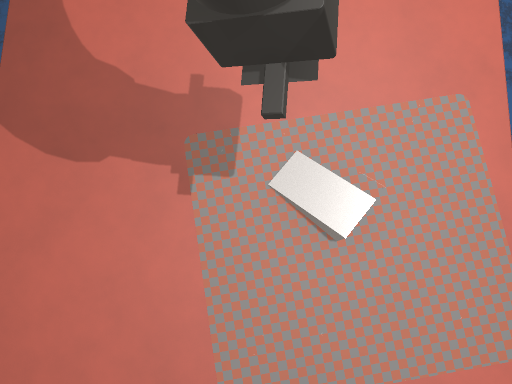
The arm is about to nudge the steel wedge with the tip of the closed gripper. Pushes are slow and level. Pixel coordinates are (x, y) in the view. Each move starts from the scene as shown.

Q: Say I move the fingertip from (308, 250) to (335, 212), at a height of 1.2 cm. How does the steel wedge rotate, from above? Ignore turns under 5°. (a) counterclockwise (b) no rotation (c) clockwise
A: a

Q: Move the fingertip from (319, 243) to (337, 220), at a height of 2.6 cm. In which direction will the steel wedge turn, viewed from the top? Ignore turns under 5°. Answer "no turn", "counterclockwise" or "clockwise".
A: counterclockwise

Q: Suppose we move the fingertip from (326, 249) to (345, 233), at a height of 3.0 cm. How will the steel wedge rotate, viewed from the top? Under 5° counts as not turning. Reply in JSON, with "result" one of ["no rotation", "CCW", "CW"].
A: {"result": "CCW"}

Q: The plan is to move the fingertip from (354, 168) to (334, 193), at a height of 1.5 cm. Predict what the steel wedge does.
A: It slides along with almost no turn.

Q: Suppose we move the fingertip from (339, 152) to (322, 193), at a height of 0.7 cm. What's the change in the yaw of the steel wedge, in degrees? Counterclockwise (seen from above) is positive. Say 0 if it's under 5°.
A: 32

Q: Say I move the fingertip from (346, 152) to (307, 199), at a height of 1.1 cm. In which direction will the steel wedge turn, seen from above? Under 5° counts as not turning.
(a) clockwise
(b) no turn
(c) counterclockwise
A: c

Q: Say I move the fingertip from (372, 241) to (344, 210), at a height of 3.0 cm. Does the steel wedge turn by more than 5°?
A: No

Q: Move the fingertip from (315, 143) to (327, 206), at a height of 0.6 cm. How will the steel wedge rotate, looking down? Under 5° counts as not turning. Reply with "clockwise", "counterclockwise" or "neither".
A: counterclockwise

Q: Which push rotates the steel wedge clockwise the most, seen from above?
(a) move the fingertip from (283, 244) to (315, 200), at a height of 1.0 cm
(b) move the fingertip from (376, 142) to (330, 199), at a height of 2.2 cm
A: (a)
